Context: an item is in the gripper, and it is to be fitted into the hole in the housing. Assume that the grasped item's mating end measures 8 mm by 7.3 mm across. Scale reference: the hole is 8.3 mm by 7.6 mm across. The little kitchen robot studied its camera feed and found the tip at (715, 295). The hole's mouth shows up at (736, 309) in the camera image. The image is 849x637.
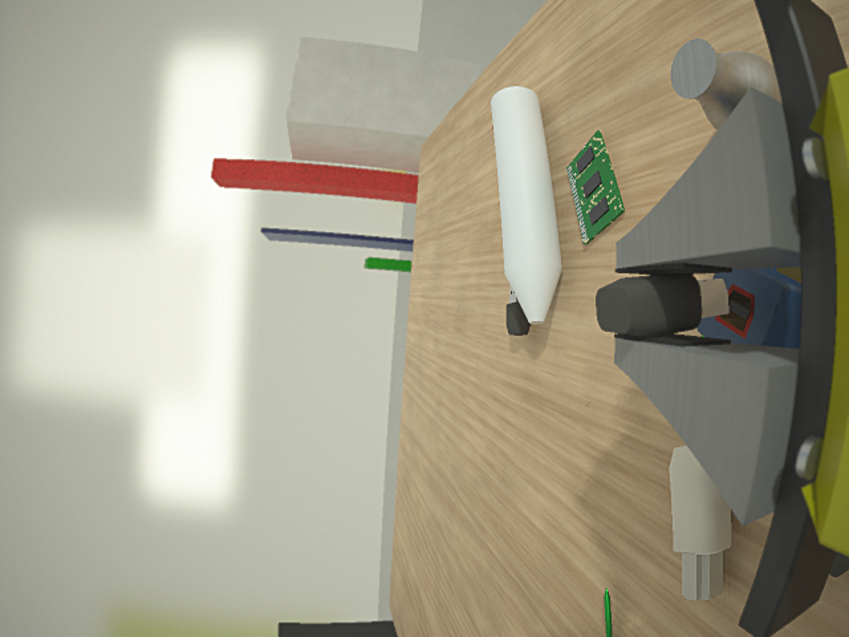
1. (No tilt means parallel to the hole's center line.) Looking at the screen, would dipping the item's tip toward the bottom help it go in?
Yes
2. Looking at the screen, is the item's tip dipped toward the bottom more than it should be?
No
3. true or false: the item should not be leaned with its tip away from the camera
false
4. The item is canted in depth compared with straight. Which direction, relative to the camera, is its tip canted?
Toward the camera
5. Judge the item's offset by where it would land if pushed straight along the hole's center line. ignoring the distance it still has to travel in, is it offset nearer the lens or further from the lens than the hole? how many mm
nearer the lens, 0.7 mm
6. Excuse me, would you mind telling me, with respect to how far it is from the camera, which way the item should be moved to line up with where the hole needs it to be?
Farther from the camera
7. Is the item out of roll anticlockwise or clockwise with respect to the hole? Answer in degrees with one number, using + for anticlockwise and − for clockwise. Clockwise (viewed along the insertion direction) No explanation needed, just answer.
21.9
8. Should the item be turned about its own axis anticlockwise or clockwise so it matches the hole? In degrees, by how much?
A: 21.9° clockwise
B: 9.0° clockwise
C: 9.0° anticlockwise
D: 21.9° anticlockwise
A
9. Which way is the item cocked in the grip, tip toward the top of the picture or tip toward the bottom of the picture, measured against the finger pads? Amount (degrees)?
6.6° up
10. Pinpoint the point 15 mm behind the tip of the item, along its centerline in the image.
(667, 302)
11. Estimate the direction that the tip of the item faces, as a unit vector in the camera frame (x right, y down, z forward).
[0.98, -0.11, 0.19]
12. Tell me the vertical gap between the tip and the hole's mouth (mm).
9.9
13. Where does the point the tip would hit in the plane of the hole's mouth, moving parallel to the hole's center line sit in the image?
(740, 299)
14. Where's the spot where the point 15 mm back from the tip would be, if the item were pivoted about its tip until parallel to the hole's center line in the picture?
(670, 289)
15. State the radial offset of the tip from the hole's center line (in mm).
2.4
